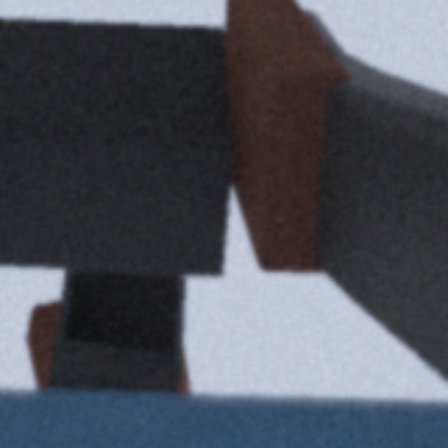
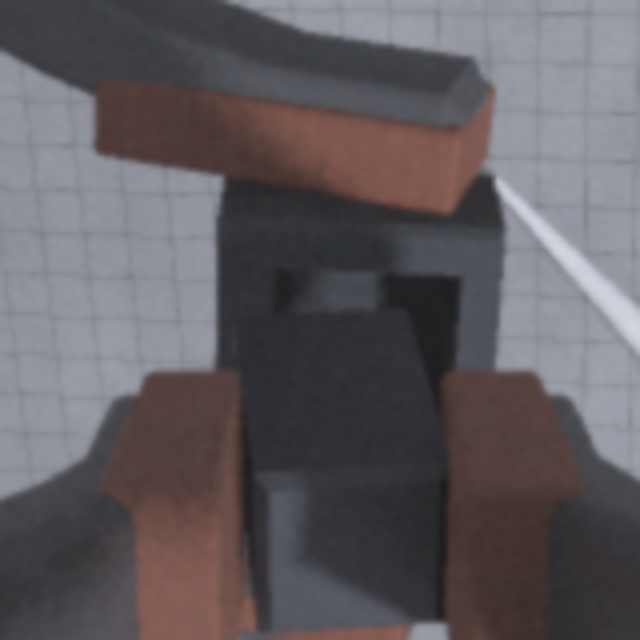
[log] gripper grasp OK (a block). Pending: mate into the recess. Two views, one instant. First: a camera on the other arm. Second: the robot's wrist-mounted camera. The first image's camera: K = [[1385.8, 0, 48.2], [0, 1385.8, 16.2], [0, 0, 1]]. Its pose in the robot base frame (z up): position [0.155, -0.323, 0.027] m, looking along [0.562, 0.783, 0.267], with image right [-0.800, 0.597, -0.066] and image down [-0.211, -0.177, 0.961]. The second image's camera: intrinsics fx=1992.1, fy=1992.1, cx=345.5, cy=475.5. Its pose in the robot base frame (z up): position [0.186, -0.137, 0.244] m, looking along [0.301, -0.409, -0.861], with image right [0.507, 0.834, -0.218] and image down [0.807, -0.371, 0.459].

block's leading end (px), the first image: (123, 306)
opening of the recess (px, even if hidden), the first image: (105, 200)
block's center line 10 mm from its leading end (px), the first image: (112, 366)
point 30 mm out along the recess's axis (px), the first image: (97, 404)
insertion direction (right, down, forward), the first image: [0.01, -0.88, -0.47]
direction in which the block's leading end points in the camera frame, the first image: [0.10, -0.82, -0.57]
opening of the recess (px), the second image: (364, 358)
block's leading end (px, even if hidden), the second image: (318, 382)
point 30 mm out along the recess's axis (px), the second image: (369, 514)
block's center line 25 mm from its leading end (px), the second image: (352, 550)
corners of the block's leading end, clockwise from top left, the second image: (243, 320), (391, 313), (389, 440), (247, 448)
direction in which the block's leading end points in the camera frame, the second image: [-0.11, -0.53, 0.84]
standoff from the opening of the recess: 11.3 mm
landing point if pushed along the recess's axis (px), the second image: (319, 331)
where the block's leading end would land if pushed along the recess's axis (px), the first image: (127, 223)
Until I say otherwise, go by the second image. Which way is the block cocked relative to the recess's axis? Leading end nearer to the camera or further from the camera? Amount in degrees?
nearer, 6°
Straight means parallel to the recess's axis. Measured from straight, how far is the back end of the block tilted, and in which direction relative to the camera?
6°, away from the camera
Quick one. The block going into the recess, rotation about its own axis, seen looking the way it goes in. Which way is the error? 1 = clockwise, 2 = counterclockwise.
2
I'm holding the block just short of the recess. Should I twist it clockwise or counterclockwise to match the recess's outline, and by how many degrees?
Clockwise, 2 degrees.
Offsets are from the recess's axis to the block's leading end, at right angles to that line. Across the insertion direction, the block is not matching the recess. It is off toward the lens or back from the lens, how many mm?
Toward the lens, 2.7 mm.
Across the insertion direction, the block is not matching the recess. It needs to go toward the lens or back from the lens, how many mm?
Back from the lens, 2.7 mm.
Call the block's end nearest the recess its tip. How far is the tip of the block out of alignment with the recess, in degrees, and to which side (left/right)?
6 degrees, left
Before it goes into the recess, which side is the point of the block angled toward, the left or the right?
It's angled toward the left.
